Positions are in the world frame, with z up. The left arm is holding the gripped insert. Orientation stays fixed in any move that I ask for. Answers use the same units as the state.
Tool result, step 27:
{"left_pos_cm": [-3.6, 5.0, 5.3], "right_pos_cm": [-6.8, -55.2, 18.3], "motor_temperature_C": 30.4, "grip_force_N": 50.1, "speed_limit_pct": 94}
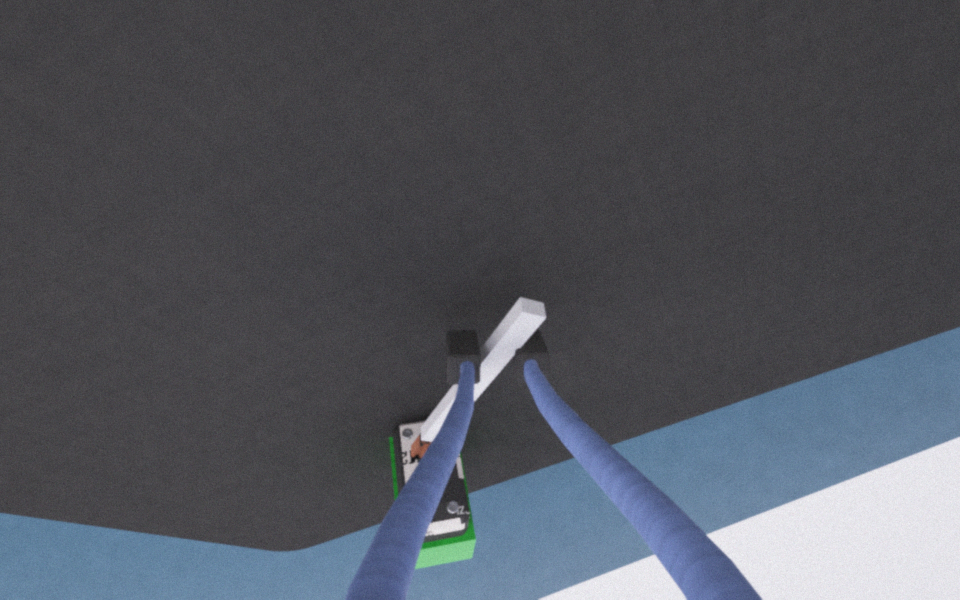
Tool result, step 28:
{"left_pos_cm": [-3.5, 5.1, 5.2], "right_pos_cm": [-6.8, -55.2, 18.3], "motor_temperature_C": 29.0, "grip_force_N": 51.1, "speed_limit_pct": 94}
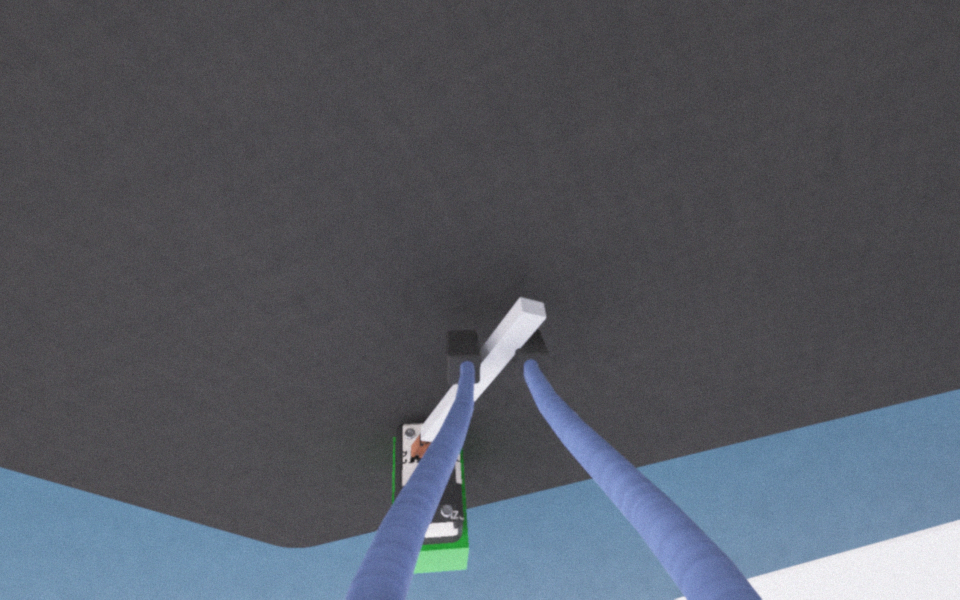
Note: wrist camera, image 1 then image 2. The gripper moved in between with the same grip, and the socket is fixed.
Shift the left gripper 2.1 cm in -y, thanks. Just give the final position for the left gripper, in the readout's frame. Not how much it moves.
[-3.5, 3.0, 5.2]
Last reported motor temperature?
29.0 C
